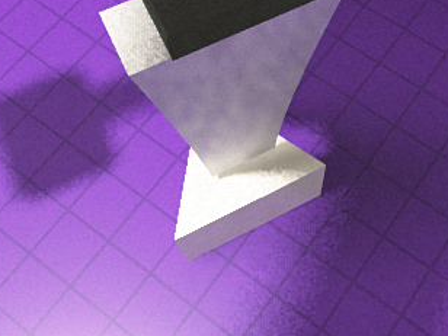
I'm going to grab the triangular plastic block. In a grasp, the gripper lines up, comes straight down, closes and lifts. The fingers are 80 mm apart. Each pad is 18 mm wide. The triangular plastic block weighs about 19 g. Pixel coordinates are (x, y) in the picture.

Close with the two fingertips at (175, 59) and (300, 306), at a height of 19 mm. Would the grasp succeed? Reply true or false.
true
